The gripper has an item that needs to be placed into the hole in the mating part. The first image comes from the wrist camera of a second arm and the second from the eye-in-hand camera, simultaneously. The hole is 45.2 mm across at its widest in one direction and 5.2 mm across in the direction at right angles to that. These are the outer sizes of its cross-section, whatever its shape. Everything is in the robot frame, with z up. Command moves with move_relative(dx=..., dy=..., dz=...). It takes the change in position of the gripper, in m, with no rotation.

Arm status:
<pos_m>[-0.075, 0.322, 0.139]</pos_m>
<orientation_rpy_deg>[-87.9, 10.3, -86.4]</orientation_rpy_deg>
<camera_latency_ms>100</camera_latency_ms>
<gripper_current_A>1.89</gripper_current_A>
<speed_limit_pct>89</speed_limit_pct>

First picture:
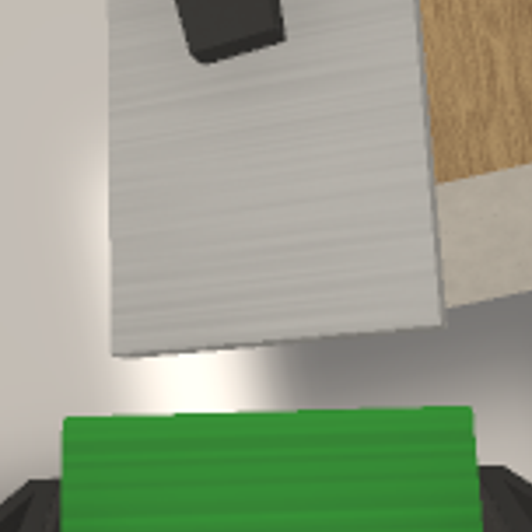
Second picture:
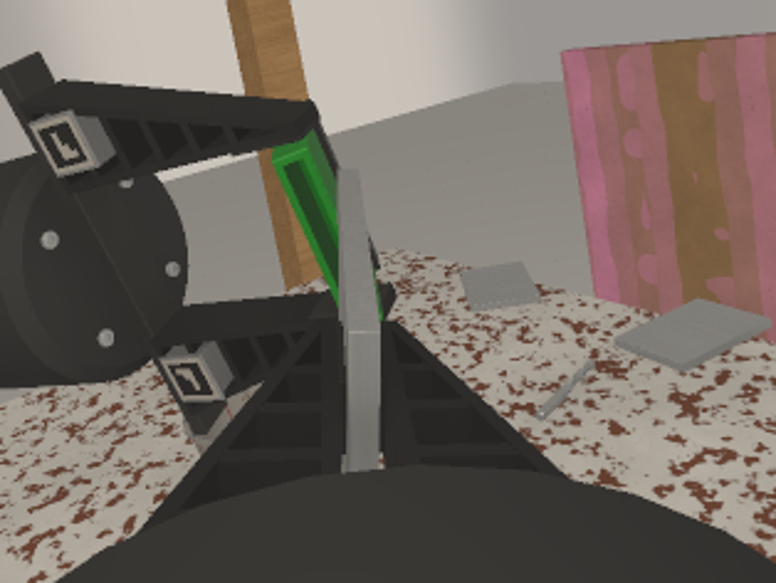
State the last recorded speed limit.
89%
